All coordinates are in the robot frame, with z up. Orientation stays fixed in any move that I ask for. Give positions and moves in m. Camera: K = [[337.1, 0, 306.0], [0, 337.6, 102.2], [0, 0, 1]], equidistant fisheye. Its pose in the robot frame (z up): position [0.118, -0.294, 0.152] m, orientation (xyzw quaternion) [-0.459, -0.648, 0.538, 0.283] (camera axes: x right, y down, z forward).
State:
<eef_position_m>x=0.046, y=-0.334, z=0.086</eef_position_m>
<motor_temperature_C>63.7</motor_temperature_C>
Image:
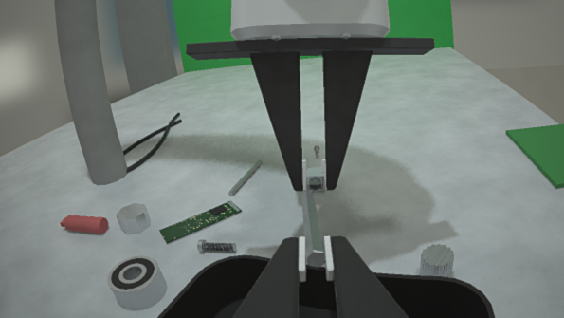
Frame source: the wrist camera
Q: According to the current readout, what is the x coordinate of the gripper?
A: 0.046

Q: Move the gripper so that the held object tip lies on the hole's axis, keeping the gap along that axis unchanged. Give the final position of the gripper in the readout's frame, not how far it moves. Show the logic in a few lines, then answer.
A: Now at x=0.046, y=-0.334, z=0.086
Move by x=-0.003, y=0.003, z=0.004
x: 0.046 - 0.003 = 0.043
y: -0.334 + 0.003 = -0.331
z: 0.086 + 0.004 = 0.090
Final answer: x=0.043, y=-0.331, z=0.090
